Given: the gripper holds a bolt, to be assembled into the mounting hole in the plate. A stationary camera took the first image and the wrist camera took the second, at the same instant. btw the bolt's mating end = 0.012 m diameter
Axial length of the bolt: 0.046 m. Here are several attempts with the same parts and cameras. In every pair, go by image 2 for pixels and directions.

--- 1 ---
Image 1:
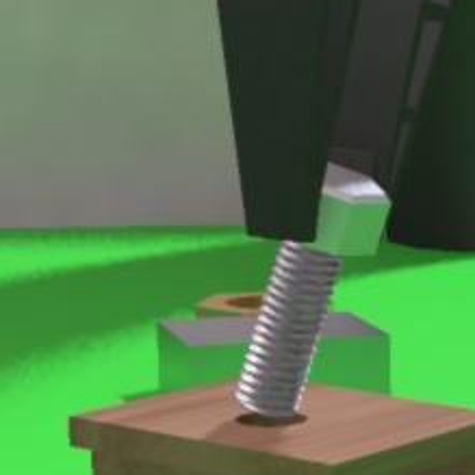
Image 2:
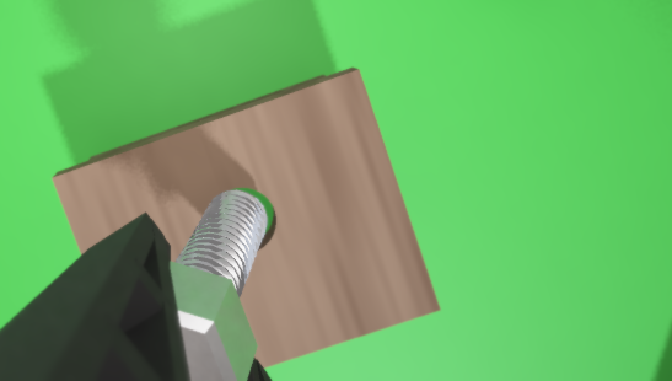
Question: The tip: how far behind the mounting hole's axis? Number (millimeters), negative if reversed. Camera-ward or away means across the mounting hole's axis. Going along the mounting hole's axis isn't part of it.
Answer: -1.9
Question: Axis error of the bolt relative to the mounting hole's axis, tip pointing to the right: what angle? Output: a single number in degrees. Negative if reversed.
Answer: 17
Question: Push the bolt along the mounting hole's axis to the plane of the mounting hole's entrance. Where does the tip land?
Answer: [237, 212]
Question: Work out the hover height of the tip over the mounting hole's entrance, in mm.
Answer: 2.9

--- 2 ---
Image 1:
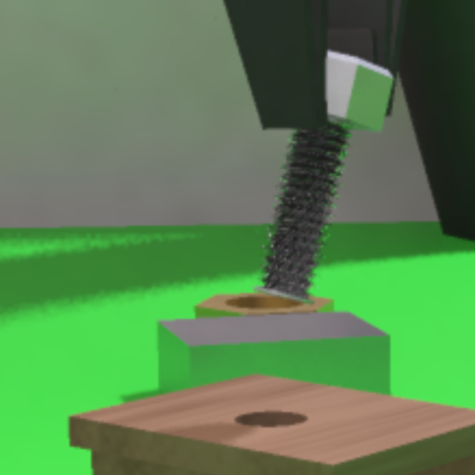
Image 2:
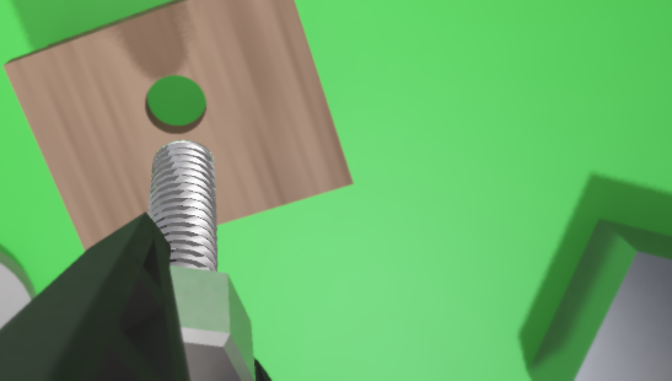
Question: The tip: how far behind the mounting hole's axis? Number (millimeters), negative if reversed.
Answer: 4.0
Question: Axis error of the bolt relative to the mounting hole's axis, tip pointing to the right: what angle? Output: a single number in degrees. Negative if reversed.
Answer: -4
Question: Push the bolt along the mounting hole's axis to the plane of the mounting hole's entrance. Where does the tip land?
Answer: [189, 125]
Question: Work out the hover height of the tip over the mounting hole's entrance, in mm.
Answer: 21.9
